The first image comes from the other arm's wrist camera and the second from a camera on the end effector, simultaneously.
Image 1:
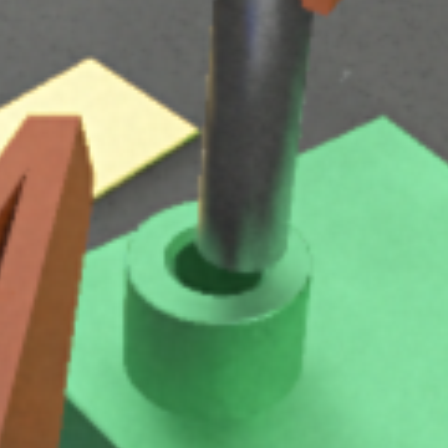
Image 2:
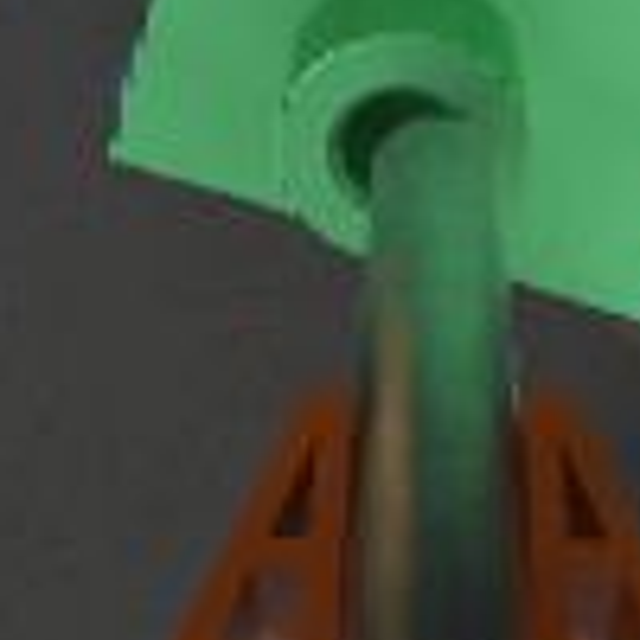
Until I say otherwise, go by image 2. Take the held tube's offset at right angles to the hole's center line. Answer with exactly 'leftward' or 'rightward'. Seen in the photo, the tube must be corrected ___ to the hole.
leftward
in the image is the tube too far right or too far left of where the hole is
too far right
